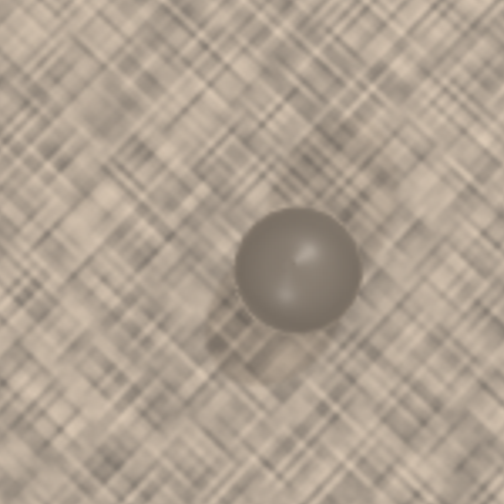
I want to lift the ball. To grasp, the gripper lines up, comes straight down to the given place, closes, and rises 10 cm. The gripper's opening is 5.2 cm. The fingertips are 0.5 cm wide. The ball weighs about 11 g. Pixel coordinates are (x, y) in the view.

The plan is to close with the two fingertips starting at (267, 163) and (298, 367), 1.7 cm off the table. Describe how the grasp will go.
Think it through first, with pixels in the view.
Way in: clear.
The fingers overlap it by 1.6 cm from their tips.
Width at the pads: 3.2 cm
Once gripped, the pads press on it about 10° from head-on.
Weight: about 11 g
Center of mass: (298, 270), 0.4 cm horizontally from the middle of where it's gripped
The pads can hold that.
Answer: It's held firmly, and lifts cleanly.
